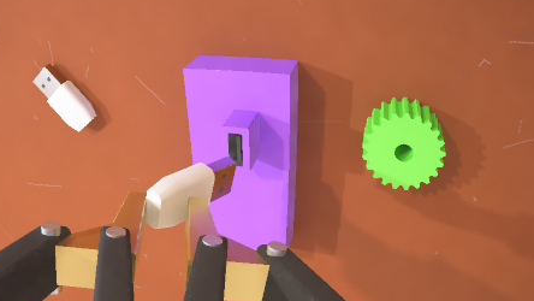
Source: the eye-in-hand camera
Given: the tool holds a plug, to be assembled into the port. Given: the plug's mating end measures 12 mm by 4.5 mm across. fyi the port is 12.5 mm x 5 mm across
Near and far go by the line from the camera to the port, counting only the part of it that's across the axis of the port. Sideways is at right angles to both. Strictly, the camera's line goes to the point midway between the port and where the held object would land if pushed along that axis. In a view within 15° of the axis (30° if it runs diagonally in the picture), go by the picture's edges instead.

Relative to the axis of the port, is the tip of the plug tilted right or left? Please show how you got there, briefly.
Tip at [229, 174]
30 mm back along its center line: [160, 205]
If it were straight, that would be at [196, 229]
The difference has a component of 43.1 px left
At about 3.56 px/mm, that's 43.1 / 3.56 = 12.1 mm
Its tail end leans asin(12.1 / 30) = 24° that way, so its tip points right
So: right
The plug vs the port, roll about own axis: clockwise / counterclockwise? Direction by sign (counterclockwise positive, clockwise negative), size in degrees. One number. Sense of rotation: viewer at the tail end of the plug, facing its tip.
-12
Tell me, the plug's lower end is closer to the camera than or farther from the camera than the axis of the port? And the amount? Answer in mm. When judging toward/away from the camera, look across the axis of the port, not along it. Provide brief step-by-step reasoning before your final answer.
Tip at [229, 174], port at [235, 150]
Gap along the axis ≈ 10.6 mm
Pushed straight in, it lands at [238, 159]
Its miss has a component of 6.3 px farther from the camera
Scale that way ≈ 2.43 px/mm
Offset = 6.3 / 2.43 = 2.6 mm
So: 2.6 mm farther
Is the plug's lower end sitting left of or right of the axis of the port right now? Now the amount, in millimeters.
2.4 mm right
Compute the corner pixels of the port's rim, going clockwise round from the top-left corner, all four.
[227, 132], [242, 134], [243, 166], [229, 165]
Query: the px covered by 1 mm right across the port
2.9
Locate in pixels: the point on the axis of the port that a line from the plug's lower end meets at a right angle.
[226, 165]
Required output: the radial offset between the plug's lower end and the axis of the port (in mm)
3.5
